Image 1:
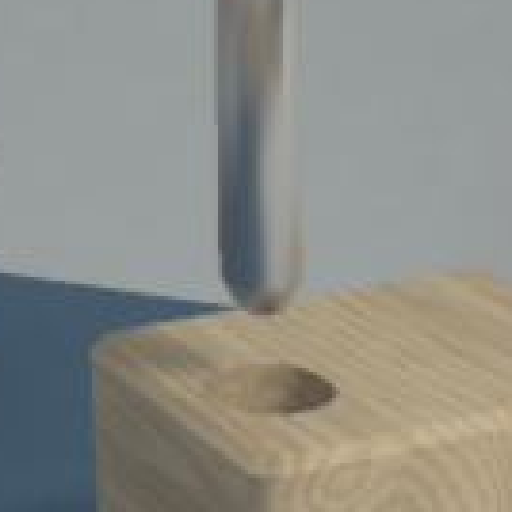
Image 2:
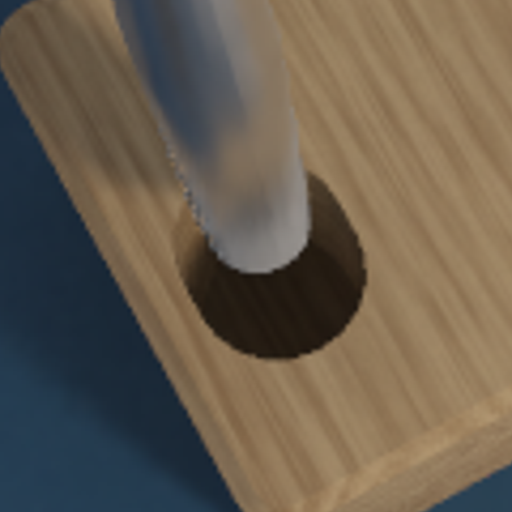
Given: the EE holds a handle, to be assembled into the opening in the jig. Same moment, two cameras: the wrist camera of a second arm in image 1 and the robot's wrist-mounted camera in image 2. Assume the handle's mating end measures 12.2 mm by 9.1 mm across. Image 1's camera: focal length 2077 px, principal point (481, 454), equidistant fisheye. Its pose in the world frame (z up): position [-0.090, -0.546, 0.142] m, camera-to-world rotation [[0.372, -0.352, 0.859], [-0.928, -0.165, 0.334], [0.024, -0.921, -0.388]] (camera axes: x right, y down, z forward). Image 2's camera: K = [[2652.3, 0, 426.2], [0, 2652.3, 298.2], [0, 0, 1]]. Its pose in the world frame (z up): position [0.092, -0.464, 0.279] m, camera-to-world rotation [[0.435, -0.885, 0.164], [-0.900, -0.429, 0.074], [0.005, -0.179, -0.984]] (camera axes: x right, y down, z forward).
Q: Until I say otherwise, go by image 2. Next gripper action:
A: It's lined up and straight, so slide it straight in.
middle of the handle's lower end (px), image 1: (261, 305)
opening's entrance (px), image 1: (269, 388)
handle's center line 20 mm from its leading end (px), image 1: (259, 153)
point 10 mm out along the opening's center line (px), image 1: (269, 314)
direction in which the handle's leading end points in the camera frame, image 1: [-0.02, 0.92, 0.39]
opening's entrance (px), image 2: (269, 258)
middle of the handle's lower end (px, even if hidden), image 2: (251, 213)
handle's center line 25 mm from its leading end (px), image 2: (231, 143)
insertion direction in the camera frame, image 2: [-0.01, 0.18, 0.98]
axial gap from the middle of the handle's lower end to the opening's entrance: 10.6 mm
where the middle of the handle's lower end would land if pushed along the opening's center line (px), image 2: (258, 238)
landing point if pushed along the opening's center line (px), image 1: (262, 383)
